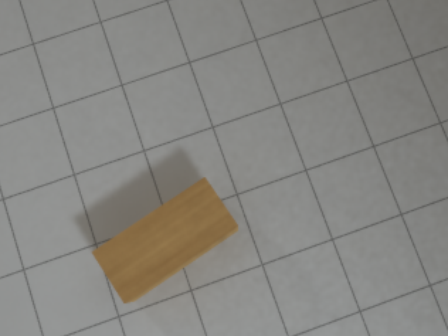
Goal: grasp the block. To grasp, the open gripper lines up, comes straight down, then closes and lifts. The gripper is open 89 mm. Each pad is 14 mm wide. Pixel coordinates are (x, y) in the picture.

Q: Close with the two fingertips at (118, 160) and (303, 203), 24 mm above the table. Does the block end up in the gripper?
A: No
